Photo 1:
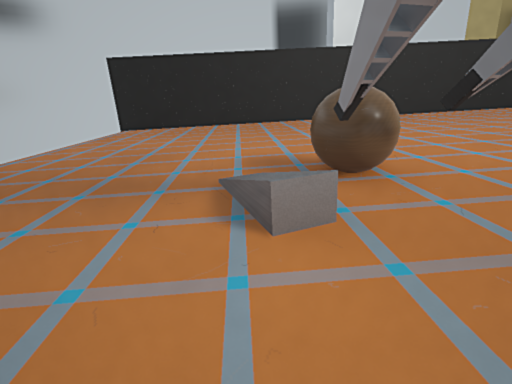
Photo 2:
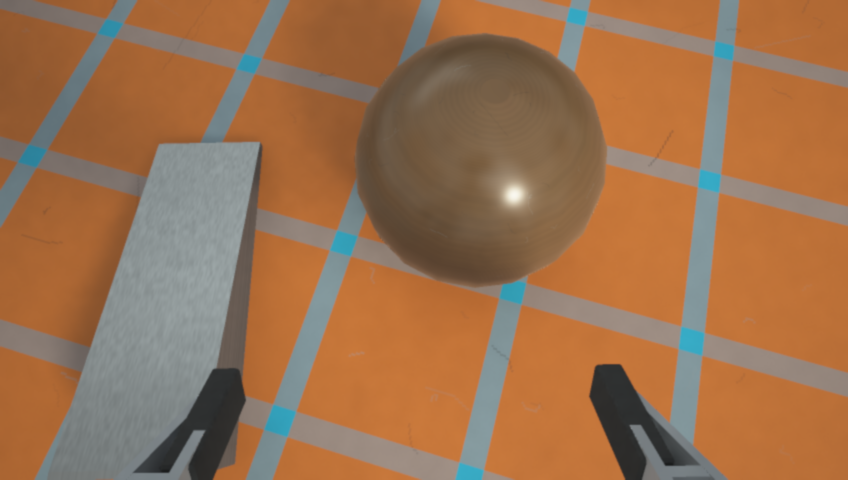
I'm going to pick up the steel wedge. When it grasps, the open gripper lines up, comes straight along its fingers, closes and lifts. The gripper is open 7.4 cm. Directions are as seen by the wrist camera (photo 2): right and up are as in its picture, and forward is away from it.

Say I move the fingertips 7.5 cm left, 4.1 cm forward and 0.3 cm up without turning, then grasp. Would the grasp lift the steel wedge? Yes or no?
Yes
